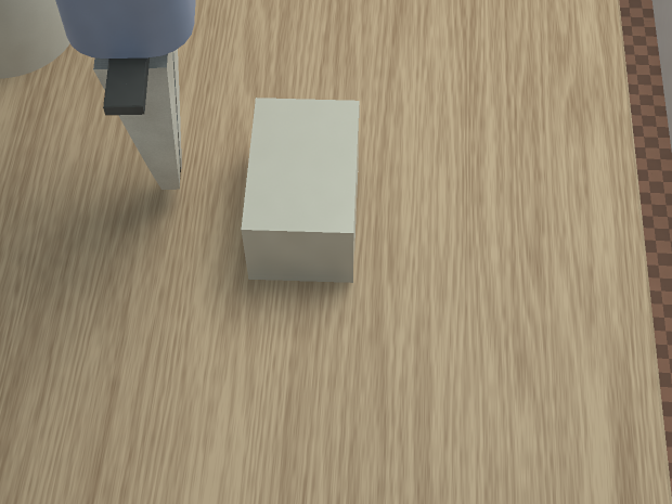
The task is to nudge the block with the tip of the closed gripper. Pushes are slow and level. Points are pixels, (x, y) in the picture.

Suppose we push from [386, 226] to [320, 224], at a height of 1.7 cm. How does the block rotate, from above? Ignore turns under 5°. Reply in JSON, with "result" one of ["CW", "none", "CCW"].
{"result": "CW"}
